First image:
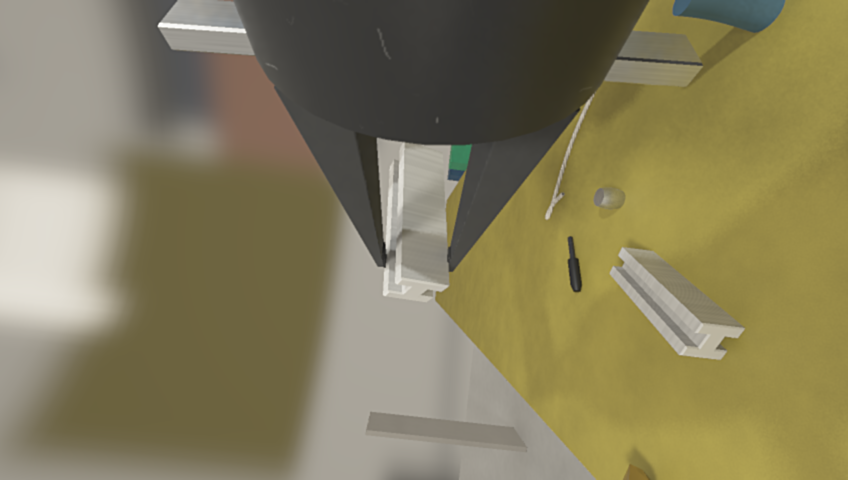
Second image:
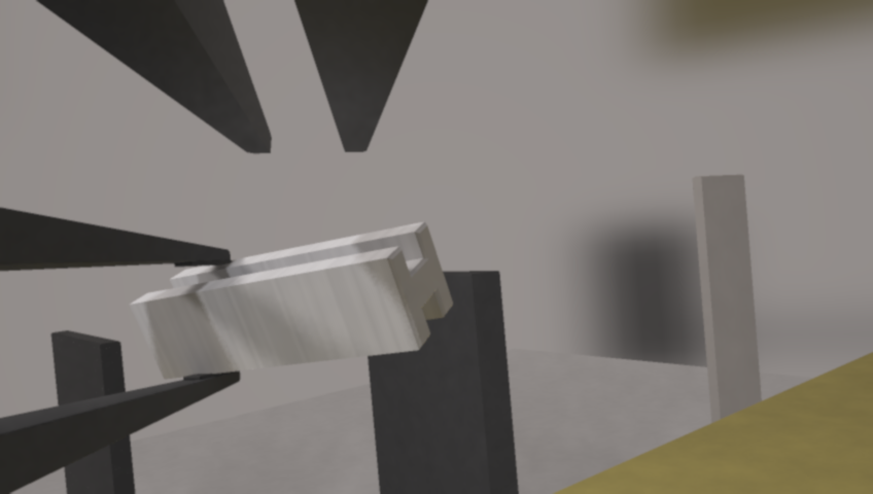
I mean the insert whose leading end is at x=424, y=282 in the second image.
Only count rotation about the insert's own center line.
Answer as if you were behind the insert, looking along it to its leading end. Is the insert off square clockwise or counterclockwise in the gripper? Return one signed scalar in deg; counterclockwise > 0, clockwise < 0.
-21.9
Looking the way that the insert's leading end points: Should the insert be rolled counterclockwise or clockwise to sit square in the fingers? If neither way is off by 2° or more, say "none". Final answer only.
counterclockwise
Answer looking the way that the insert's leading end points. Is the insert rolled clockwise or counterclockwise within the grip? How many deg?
21.9° clockwise
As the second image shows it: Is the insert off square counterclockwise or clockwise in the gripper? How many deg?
21.9° counterclockwise
